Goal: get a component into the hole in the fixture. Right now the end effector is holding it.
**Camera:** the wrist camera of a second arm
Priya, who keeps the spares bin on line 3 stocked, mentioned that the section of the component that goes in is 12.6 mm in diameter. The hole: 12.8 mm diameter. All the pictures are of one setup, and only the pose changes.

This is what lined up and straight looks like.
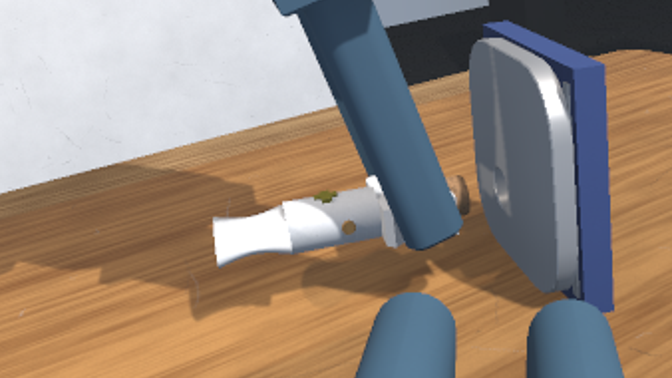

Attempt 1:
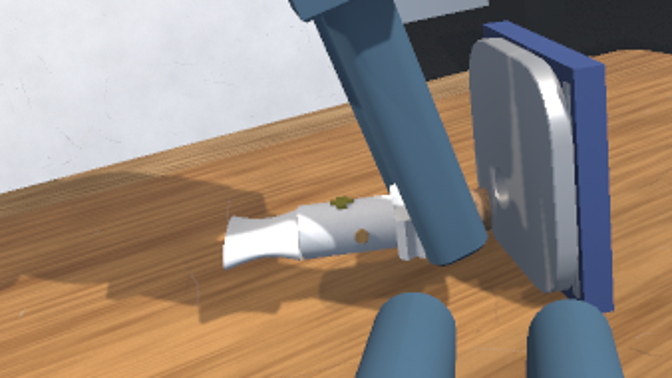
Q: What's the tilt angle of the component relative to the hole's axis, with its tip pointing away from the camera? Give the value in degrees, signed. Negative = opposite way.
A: -8.0
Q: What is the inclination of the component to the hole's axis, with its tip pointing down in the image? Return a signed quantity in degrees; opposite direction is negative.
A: 3.6
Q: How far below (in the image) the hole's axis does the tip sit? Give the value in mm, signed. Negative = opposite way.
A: 5.5
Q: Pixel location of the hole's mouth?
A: (500, 187)
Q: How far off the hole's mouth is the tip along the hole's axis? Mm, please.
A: 8.8 mm
